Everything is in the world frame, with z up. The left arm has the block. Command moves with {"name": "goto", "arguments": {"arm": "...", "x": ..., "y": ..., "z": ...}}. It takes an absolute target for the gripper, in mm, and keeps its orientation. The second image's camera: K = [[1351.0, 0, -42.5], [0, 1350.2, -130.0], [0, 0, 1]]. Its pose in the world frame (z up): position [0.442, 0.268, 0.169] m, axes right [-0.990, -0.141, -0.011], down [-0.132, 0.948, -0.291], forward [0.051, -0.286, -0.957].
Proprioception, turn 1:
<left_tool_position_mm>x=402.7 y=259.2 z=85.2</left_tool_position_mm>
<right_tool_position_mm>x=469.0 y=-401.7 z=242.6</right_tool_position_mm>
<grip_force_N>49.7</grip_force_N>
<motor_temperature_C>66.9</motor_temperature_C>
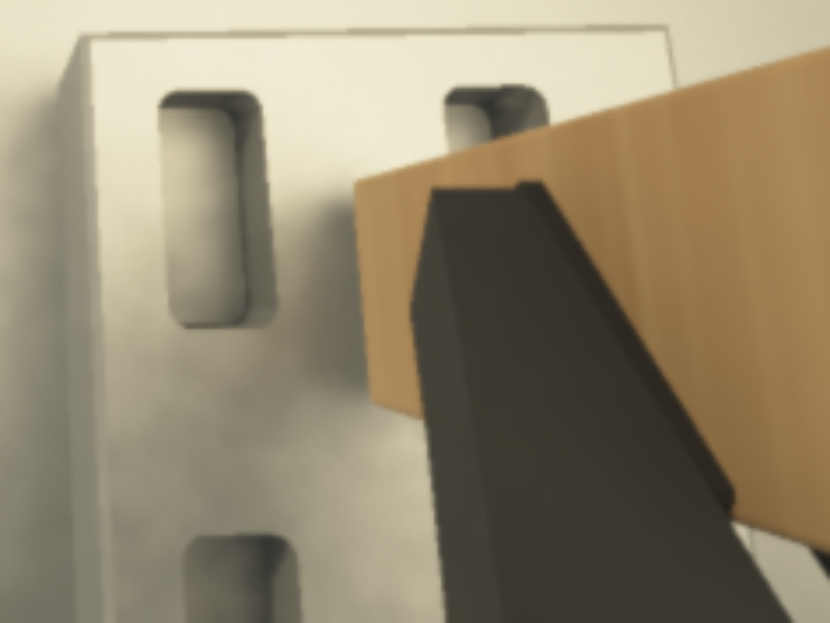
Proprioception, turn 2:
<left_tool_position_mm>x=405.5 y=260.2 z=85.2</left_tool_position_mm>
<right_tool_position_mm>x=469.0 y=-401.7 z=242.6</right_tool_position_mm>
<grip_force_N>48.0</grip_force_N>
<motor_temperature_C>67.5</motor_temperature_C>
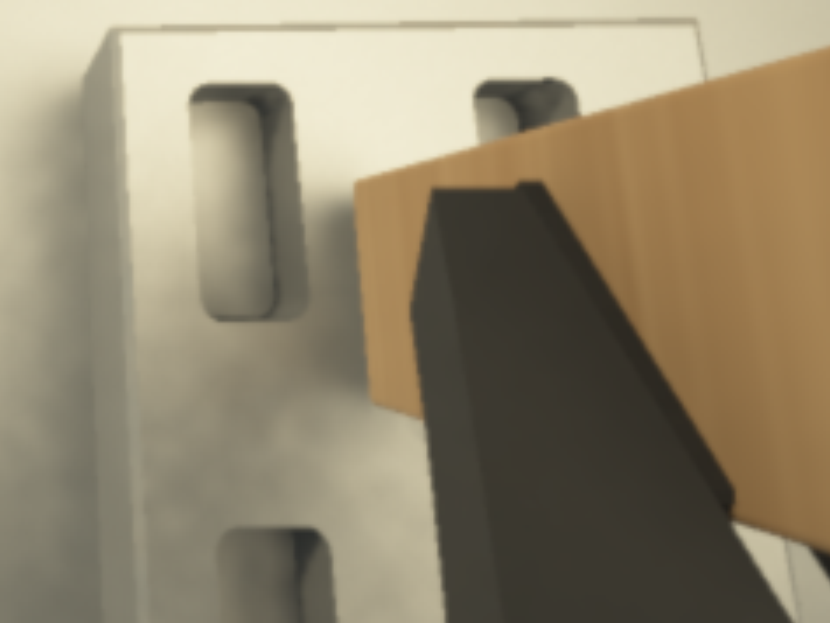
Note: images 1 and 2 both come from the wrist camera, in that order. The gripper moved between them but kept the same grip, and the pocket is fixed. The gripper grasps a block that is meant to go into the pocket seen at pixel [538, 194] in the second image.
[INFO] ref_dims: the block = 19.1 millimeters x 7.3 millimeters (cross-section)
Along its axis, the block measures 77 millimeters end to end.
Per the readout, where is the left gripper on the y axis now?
260.2 mm
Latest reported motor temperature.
67.5 C
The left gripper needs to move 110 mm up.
{"name": "goto", "arguments": {"arm": "left", "x": 405.5, "y": 260.2, "z": 195.2}}
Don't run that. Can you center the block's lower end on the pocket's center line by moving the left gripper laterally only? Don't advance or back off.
{"name": "goto", "arguments": {"arm": "left", "x": 391.3, "y": 249.6, "z": 85.2}}
